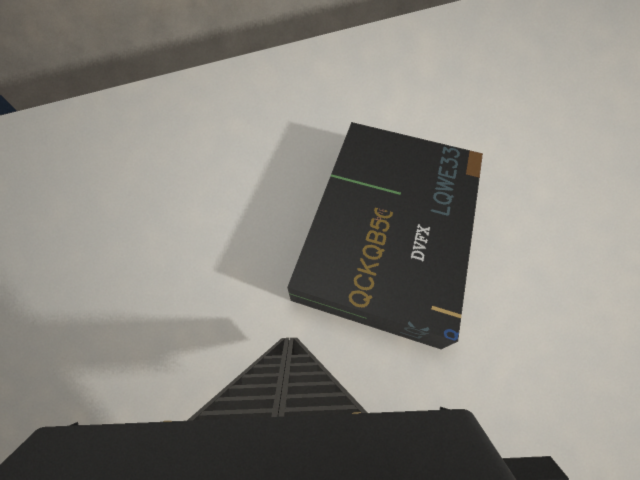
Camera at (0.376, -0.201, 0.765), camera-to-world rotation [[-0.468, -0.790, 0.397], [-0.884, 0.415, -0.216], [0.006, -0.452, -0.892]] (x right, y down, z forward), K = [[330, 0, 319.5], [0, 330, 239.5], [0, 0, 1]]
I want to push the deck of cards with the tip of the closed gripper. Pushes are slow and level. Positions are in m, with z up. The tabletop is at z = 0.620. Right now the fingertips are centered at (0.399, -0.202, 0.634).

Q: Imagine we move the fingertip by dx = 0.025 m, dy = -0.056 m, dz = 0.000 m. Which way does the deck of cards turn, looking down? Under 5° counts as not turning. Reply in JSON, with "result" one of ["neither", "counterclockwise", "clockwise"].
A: {"result": "neither"}

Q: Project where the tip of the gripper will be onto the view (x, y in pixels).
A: (377, 235)

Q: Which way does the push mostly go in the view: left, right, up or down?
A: up

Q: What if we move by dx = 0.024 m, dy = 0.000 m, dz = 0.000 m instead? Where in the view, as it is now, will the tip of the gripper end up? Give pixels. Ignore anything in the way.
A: (264, 293)

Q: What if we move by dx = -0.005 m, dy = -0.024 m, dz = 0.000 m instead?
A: (350, 328)

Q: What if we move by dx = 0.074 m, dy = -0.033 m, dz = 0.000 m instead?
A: (284, 175)
